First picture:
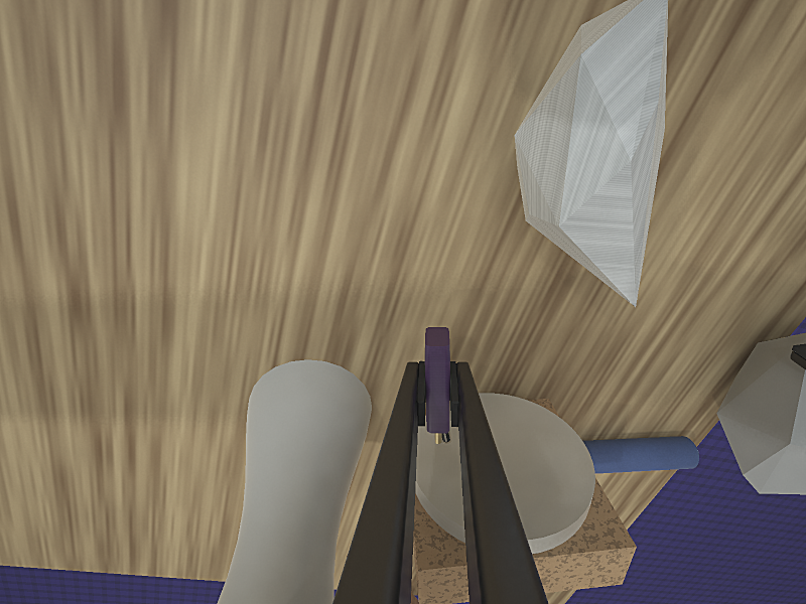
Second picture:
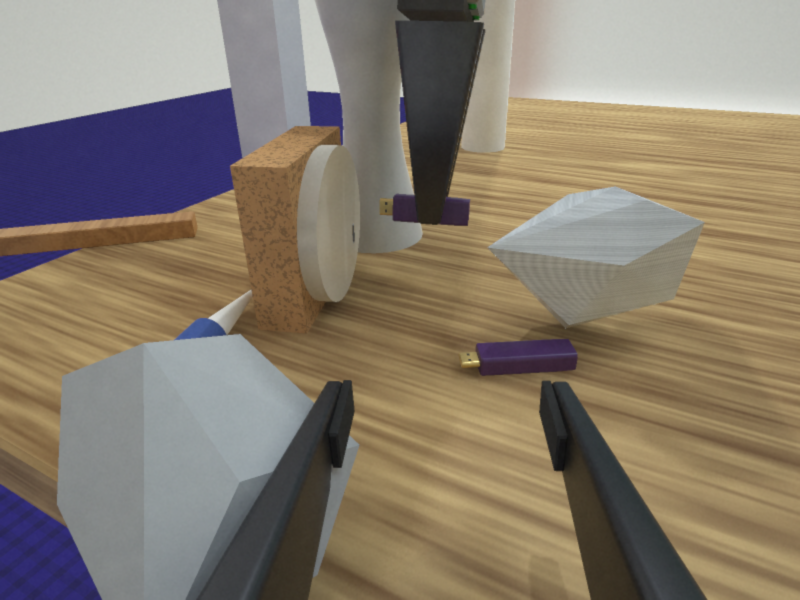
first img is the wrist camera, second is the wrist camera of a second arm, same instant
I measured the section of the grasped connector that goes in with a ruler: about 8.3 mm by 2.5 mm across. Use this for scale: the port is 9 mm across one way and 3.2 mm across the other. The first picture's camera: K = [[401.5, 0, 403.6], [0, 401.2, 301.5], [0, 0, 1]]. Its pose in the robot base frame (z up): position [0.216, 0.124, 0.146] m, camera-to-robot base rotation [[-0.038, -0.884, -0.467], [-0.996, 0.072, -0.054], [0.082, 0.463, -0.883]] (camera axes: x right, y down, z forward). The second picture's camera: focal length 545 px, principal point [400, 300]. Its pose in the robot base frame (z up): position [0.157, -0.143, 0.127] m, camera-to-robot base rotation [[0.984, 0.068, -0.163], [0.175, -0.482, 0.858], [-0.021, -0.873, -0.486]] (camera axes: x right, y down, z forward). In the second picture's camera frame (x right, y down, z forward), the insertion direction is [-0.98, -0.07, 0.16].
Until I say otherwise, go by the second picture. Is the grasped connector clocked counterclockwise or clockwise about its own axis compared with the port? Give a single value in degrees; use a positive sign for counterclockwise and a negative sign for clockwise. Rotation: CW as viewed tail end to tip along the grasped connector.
-8.6
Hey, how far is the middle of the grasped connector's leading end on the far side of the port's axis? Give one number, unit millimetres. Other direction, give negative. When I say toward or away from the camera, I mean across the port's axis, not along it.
-0.1
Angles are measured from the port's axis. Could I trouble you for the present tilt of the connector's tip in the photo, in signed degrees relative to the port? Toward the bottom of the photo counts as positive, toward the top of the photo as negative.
-1.7°
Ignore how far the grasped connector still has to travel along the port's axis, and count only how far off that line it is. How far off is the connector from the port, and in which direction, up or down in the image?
13.8 mm up
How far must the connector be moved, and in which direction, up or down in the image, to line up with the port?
13.8 mm down
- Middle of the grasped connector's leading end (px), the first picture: [438, 436]
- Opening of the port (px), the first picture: [445, 434]
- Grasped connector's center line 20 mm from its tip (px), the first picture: [437, 393]
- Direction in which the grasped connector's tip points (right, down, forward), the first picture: [0.04, 0.90, 0.44]
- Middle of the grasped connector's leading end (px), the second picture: [379, 206]
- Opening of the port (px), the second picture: [353, 233]
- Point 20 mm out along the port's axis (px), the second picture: [392, 235]
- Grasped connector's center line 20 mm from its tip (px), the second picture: [420, 209]
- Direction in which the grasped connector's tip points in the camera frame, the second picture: [-0.99, -0.09, 0.14]
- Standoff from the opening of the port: 12.9 mm
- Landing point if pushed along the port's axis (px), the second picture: [354, 205]
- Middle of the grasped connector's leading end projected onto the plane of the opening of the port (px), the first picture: [438, 460]
